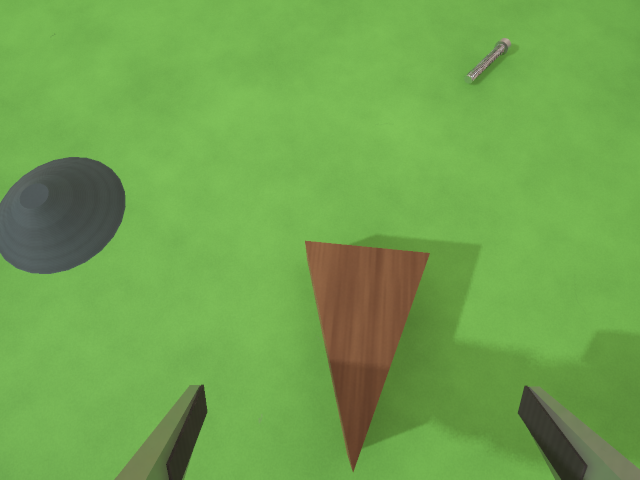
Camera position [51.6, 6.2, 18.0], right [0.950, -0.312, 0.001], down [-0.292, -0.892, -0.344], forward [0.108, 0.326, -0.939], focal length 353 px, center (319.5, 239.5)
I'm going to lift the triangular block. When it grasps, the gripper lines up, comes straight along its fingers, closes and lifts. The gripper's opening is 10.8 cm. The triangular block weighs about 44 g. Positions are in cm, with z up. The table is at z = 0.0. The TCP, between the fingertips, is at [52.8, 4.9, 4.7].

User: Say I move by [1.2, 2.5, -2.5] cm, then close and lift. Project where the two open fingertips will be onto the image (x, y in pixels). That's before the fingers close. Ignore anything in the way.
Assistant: [238, 324] and [486, 325]

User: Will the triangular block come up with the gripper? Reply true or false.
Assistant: true

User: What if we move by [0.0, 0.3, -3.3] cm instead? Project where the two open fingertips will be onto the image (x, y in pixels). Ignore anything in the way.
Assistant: [227, 385] and [476, 386]

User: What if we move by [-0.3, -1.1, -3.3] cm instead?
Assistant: [228, 422] and [485, 423]

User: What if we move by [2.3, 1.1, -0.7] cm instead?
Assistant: [265, 345] and [550, 346]

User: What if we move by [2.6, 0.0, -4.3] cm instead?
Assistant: [289, 371] and [521, 372]

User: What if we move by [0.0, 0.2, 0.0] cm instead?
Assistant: [204, 390] and [517, 391]
